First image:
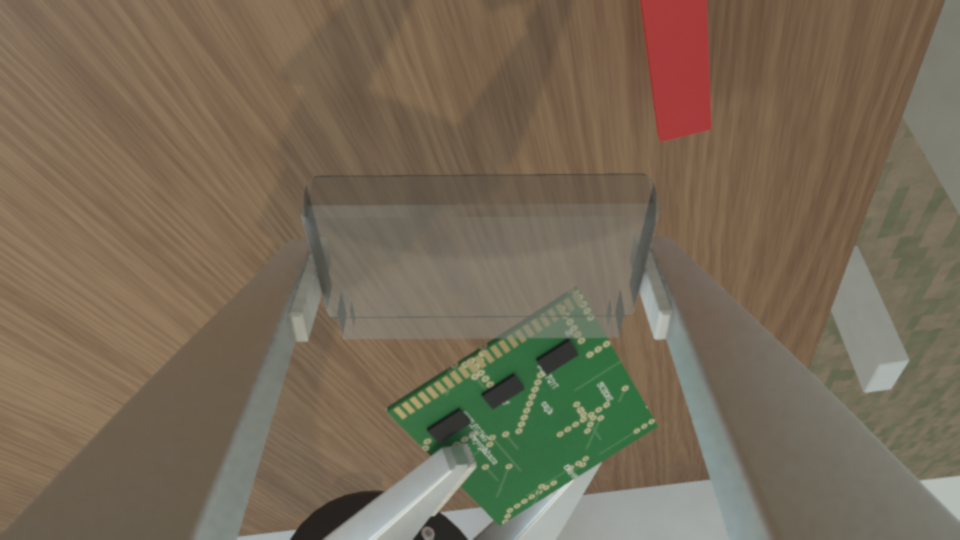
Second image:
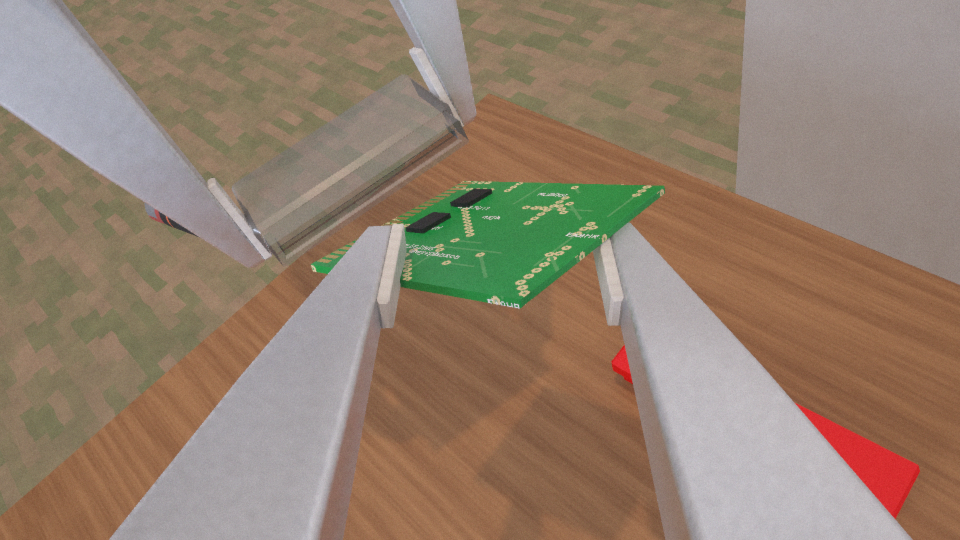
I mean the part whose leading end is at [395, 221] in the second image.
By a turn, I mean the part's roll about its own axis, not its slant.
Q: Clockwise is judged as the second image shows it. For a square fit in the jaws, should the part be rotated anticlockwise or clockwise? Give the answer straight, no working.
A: Clockwise
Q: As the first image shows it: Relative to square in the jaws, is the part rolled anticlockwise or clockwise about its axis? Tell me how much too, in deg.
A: 17° clockwise
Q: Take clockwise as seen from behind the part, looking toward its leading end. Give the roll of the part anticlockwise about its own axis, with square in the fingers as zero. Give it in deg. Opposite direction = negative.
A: 17
